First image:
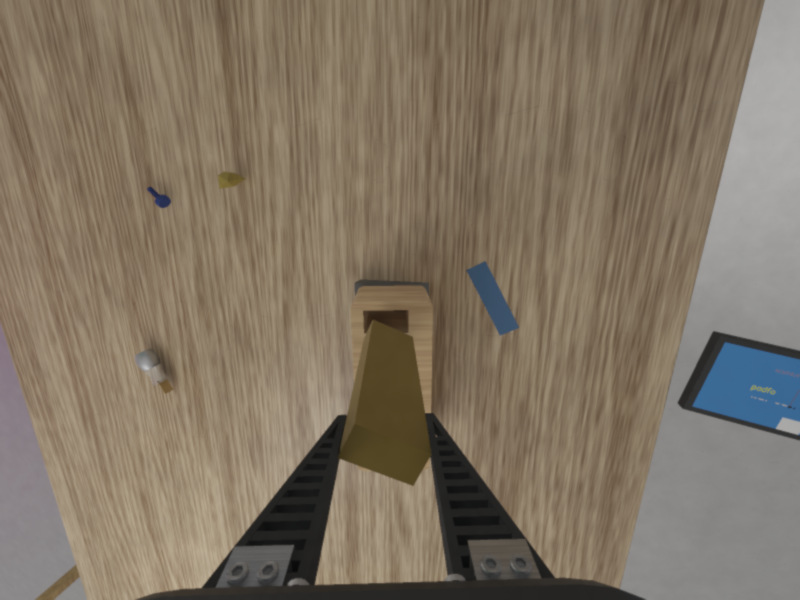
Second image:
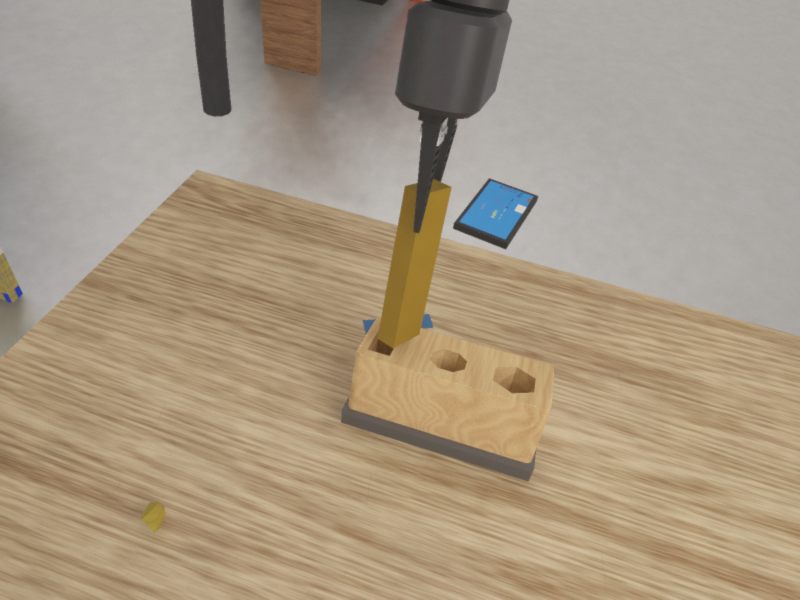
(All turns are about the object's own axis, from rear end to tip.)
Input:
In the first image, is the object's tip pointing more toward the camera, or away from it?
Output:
Away

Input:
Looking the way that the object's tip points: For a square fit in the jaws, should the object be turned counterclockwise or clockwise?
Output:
Counterclockwise
